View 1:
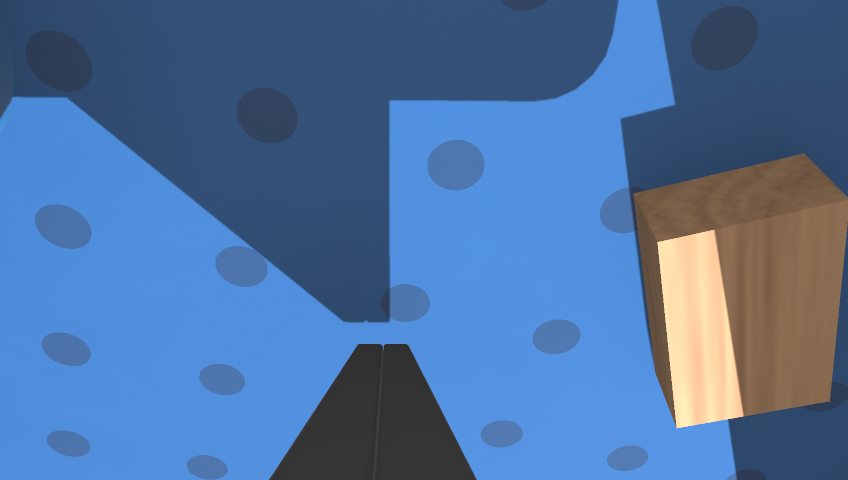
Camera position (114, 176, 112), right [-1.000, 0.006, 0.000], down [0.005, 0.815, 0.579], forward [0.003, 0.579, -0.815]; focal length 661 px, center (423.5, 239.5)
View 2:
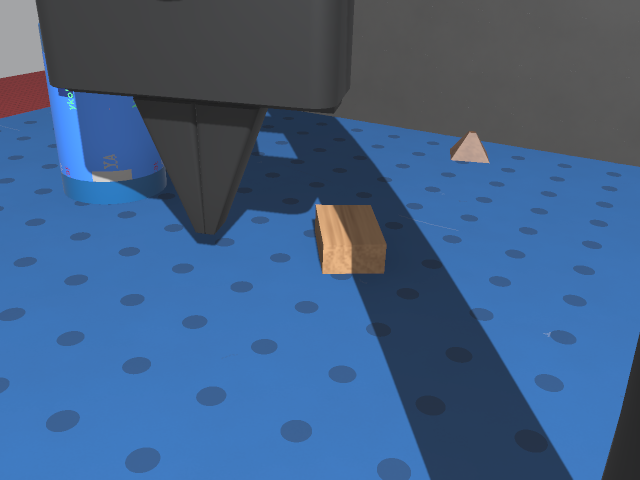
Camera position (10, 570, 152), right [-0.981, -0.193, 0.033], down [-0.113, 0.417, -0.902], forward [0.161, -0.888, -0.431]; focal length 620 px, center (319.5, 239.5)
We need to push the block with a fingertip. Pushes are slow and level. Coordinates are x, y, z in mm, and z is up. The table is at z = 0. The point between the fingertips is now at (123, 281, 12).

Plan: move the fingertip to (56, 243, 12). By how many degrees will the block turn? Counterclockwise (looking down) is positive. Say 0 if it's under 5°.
-39
